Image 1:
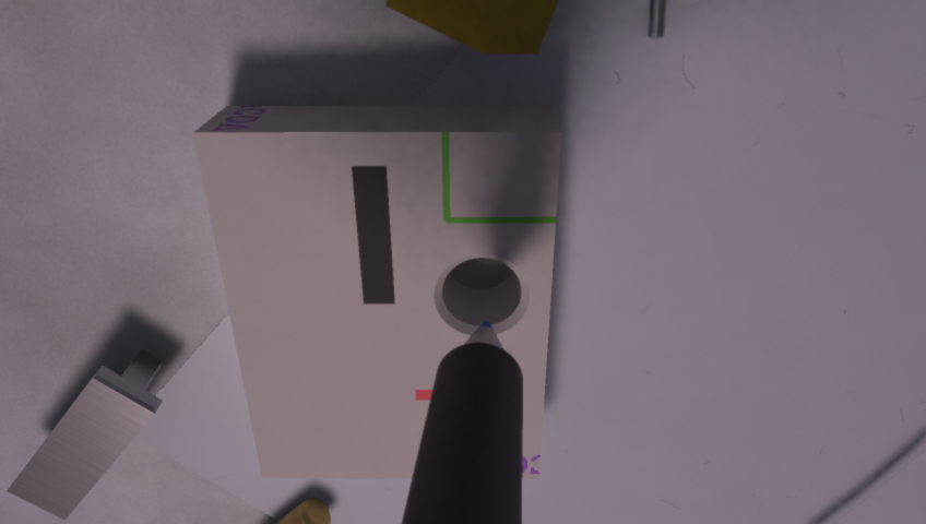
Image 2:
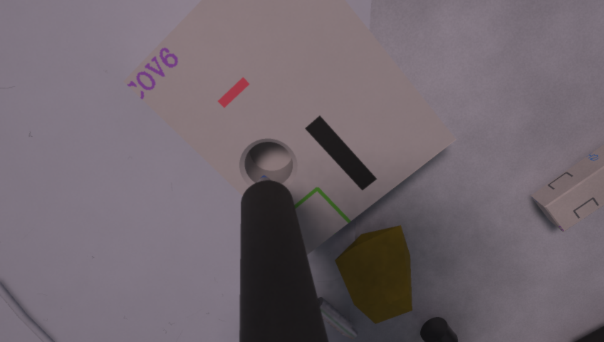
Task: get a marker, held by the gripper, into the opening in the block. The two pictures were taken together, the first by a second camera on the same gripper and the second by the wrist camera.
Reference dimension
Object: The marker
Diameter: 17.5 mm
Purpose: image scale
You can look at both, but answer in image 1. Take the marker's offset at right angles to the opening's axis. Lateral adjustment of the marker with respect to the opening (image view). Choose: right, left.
Left
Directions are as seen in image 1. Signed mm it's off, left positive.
-0.8 mm
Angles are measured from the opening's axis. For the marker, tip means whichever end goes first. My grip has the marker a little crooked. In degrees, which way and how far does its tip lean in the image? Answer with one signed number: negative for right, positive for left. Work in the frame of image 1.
-4°
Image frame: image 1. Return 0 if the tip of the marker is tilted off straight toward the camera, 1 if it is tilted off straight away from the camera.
1
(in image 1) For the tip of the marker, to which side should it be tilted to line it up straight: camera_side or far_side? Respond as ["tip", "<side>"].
["tip", "camera_side"]
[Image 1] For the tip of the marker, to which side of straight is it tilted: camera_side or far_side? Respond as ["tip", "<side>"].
["tip", "far_side"]
